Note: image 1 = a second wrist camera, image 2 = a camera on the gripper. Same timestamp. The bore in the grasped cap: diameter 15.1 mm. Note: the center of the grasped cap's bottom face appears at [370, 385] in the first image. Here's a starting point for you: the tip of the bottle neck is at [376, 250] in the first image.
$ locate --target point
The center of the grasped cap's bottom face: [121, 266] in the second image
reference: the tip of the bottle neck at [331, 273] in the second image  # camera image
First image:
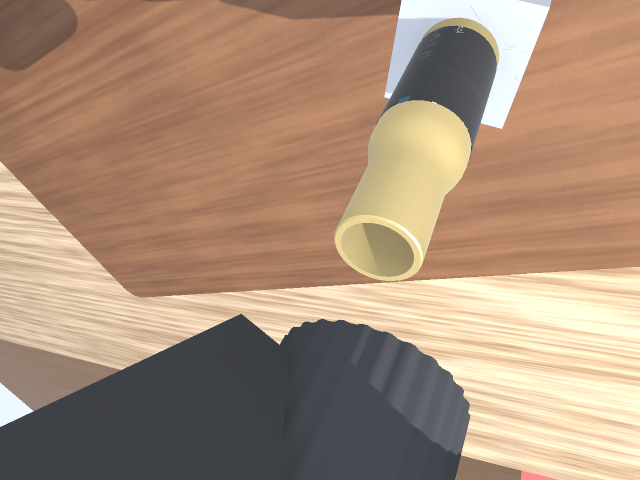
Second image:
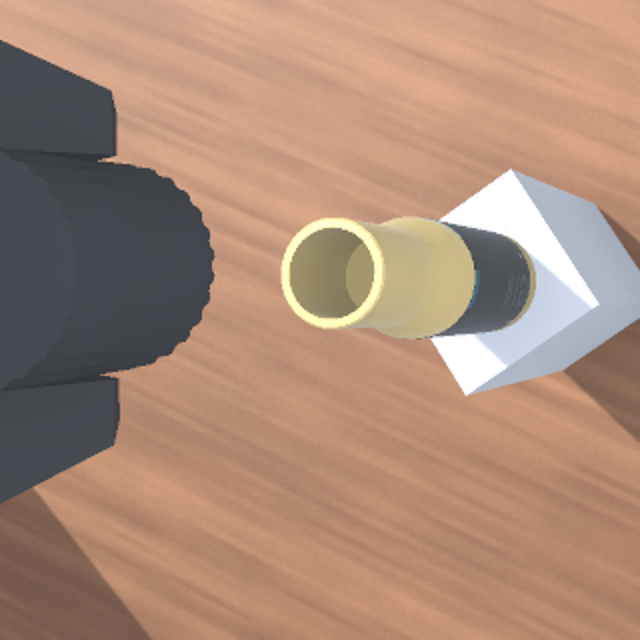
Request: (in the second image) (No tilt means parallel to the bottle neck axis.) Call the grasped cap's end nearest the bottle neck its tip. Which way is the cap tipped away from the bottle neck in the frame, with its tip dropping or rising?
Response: rising
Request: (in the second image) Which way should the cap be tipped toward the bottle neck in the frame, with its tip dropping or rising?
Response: dropping
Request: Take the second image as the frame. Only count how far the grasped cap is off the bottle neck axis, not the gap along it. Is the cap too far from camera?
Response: Yes
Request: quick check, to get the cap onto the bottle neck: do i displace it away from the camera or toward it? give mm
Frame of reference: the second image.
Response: toward the camera, 10.0 mm
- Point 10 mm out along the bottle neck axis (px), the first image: [355, 303]
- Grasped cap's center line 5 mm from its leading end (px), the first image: [352, 428]
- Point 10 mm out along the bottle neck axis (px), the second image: [289, 270]
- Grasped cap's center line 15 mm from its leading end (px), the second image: [5, 269]
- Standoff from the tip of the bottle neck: 24.8 mm
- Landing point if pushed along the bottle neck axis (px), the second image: [254, 273]
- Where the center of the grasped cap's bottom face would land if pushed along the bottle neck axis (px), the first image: [426, 224]
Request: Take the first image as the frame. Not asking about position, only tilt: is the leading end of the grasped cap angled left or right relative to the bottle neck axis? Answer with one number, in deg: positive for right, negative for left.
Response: 2.3
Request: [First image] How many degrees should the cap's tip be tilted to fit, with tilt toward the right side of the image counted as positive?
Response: -2.3°
